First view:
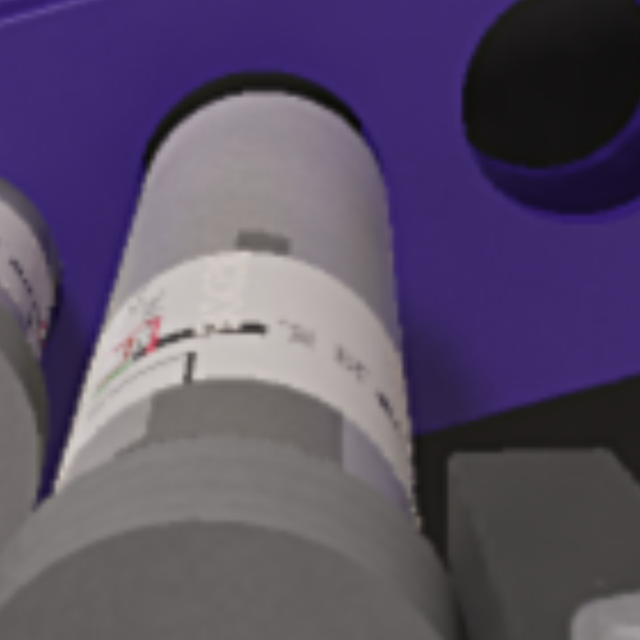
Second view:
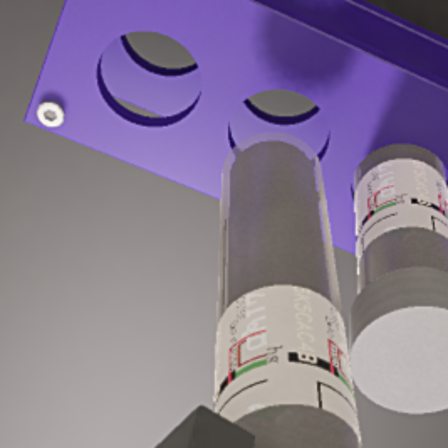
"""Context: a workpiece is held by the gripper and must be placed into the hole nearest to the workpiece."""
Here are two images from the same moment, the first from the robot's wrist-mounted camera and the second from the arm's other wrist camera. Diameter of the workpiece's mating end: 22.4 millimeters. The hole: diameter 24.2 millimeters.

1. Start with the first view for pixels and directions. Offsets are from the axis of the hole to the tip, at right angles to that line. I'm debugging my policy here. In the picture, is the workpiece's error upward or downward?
Upward

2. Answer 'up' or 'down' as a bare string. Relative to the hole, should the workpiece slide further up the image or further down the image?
down

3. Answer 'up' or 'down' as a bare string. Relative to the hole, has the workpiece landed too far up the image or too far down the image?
up

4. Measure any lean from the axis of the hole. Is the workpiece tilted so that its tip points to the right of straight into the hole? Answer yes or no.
yes

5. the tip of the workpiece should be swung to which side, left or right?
left

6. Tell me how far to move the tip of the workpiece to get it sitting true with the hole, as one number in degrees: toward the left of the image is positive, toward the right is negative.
3°

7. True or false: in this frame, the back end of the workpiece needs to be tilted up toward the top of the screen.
True

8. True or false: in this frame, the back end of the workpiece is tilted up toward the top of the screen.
False
